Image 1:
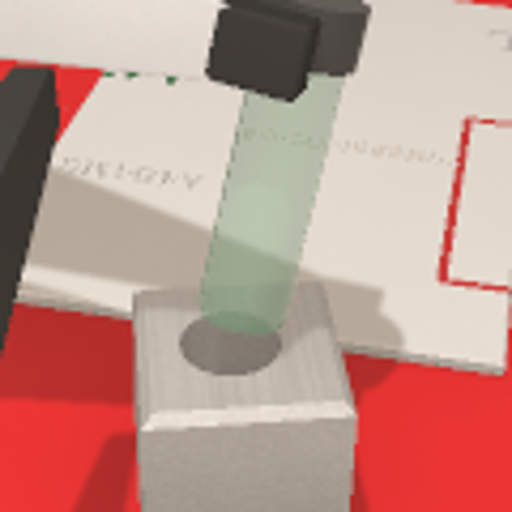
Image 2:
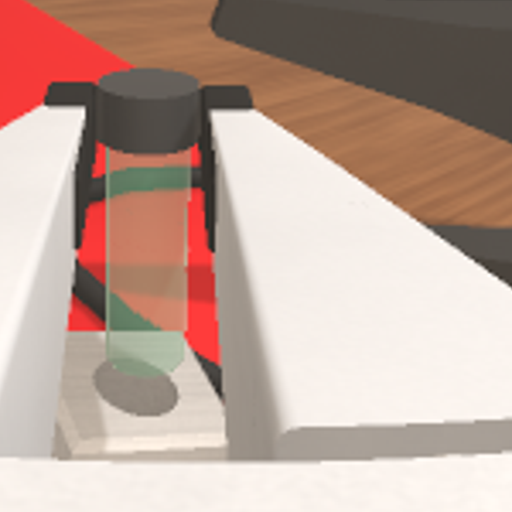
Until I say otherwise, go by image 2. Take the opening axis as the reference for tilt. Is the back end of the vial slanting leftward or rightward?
It slants leftward.
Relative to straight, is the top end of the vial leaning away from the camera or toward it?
It leans 4 degrees away from the camera.
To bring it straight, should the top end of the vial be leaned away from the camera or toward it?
Lean it 4 degrees toward the camera.
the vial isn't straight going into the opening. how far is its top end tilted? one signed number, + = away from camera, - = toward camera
+4°
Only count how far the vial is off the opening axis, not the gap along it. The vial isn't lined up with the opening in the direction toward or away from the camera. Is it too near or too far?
Too far
